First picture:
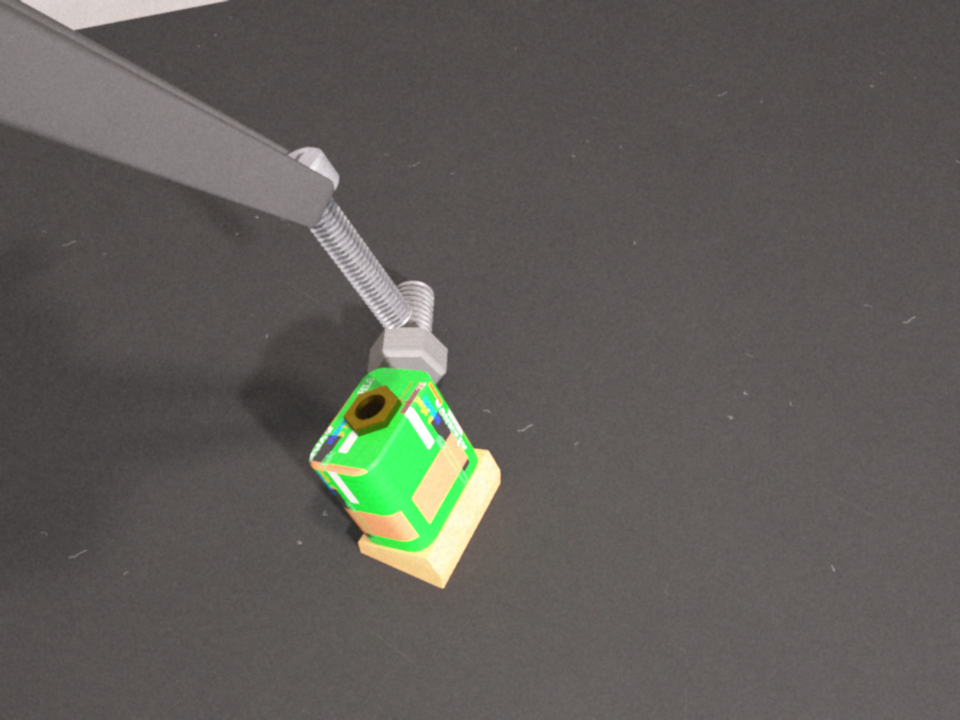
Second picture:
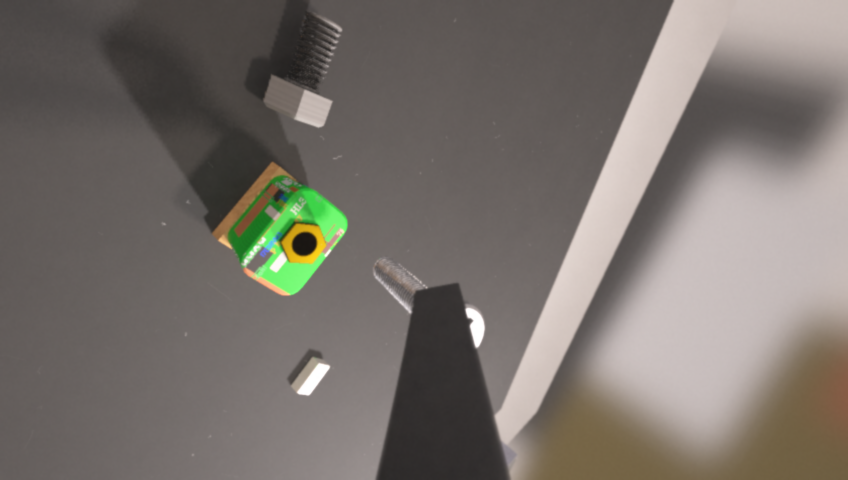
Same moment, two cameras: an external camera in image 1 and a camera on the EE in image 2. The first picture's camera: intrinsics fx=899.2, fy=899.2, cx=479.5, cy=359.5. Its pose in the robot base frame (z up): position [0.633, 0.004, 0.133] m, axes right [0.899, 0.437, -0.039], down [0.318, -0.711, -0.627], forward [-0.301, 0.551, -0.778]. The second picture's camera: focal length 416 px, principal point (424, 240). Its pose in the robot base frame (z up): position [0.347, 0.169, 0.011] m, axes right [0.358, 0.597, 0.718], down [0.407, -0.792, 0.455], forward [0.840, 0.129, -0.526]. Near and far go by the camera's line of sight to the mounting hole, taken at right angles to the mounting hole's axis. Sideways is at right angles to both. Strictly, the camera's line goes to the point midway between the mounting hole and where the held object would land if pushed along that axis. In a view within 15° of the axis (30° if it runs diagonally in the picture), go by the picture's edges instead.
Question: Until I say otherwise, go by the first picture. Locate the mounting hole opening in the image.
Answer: (370, 406)
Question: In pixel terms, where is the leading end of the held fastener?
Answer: (398, 318)
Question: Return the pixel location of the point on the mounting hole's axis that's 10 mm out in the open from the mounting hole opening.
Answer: (357, 388)
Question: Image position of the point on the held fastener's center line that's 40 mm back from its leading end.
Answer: (334, 232)
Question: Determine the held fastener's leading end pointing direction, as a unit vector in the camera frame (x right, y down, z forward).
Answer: [0.45, 0.65, 0.61]
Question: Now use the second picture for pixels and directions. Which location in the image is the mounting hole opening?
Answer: (304, 244)
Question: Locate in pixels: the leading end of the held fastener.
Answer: (384, 268)
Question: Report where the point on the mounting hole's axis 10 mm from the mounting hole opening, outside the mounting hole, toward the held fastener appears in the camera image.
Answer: (310, 249)
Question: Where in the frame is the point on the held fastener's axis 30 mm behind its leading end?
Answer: (412, 293)
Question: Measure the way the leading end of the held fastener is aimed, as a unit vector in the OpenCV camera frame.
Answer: [-0.46, -0.29, 0.84]
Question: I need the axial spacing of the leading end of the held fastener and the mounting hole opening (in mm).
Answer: 33 mm
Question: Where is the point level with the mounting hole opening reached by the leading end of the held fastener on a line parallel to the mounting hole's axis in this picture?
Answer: (356, 248)
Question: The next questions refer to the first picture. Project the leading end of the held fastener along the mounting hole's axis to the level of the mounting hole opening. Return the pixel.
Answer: (437, 384)
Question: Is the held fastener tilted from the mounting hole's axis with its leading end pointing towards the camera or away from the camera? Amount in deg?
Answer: 0°
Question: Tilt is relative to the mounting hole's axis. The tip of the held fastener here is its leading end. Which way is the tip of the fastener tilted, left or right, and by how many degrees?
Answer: Right, 5 degrees
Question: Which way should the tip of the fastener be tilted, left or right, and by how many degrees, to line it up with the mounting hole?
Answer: Left, 5 degrees
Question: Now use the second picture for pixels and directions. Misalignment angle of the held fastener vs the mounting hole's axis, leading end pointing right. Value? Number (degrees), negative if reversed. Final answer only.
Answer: 5
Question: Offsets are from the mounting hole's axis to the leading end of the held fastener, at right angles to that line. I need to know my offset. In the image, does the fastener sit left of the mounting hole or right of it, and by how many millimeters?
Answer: Right of it, 27 mm
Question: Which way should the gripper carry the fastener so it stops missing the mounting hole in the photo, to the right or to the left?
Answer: It should carry it to the left.
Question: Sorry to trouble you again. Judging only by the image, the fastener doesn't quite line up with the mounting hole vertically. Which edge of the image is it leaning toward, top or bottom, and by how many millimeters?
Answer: Bottom, 7 mm
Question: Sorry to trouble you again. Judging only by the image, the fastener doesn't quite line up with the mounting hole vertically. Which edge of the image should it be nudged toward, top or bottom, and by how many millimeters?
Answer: Top, 7 mm
